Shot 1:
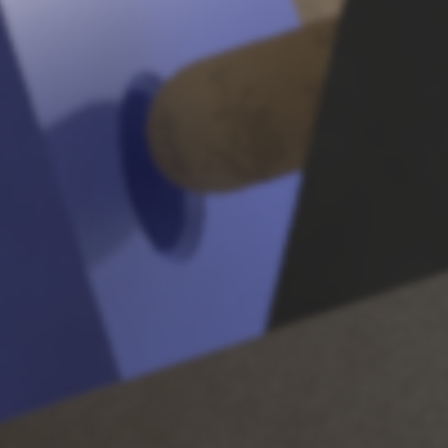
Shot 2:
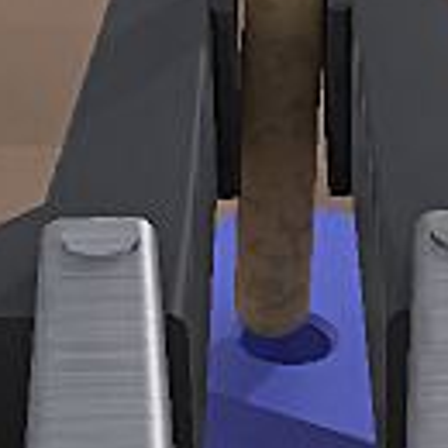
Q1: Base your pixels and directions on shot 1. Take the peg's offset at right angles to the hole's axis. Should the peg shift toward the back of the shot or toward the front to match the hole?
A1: Toward the back
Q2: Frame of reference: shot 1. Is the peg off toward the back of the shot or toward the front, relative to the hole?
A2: Toward the front
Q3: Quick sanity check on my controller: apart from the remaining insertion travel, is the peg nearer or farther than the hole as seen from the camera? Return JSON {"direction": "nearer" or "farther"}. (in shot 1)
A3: {"direction": "nearer"}
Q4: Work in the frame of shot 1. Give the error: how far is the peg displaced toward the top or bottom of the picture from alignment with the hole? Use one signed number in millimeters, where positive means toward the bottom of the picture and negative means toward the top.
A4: -1.2 mm
